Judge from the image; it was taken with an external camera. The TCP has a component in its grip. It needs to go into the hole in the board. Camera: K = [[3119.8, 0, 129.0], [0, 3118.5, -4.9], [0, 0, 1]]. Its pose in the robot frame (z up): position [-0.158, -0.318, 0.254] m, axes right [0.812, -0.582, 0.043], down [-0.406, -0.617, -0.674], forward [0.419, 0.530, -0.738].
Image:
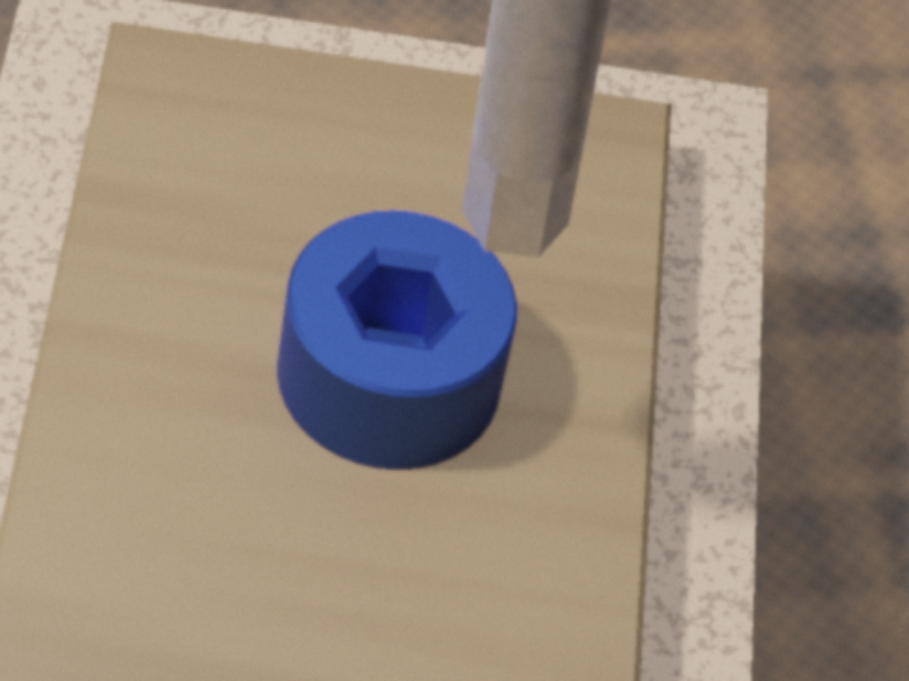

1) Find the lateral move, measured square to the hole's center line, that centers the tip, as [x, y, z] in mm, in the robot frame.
[-2.5, 7.6, 0.0]
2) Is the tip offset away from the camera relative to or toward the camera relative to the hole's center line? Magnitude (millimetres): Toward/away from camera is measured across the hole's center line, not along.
3.2 mm toward
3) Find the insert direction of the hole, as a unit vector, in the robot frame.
[0.00, 0.00, -1.00]
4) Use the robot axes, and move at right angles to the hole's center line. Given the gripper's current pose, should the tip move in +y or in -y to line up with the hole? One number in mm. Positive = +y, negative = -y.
7.6
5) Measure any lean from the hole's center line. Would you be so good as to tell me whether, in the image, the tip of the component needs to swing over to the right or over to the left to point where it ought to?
It needs to swing 2° over to the left.
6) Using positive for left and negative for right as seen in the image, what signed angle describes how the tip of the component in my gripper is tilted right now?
-2°
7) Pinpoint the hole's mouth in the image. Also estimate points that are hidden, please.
(402, 298)
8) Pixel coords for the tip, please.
(514, 221)
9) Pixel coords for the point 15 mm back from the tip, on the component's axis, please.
(535, 95)
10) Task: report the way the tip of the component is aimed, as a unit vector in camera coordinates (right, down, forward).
[-0.01, 0.66, 0.75]
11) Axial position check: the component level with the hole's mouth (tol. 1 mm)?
no
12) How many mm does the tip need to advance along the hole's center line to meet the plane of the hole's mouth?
16.3 mm
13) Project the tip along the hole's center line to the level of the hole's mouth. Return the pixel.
(487, 347)
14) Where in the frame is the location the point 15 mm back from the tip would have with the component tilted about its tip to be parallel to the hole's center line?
(542, 93)
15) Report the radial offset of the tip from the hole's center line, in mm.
8.1
